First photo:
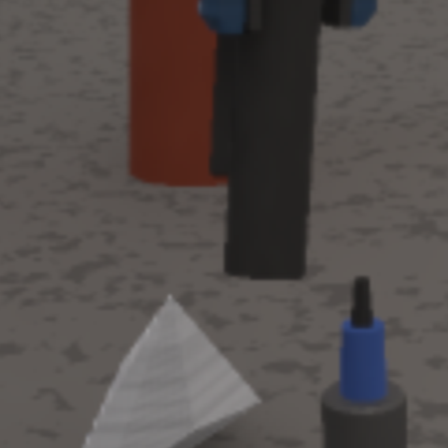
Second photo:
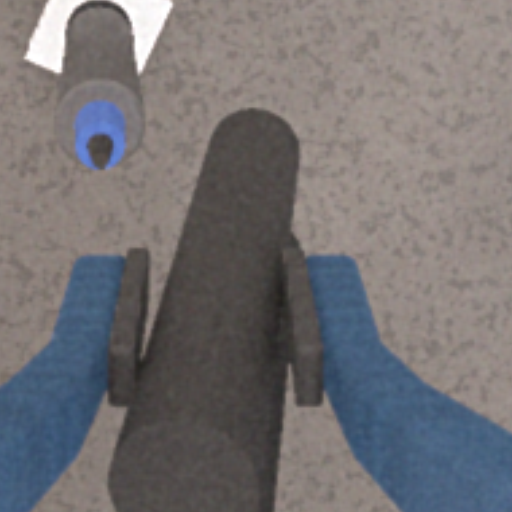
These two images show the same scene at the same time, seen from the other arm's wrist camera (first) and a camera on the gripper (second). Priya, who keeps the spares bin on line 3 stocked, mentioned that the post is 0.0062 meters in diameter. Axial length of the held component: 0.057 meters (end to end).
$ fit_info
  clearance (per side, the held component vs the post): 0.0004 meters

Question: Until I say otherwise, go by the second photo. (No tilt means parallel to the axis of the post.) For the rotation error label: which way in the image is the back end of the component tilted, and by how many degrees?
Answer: Left, 13°
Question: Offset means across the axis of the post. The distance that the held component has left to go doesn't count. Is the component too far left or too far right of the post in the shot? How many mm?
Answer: Right, 16.5 mm
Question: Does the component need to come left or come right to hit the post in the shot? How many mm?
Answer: Left, 16.5 mm
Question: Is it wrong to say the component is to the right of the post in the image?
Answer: No
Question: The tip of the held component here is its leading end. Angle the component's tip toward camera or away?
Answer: away
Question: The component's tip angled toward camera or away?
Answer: toward
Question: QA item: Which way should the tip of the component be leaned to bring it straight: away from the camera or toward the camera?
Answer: The tip should be leaned 4° away from the camera.
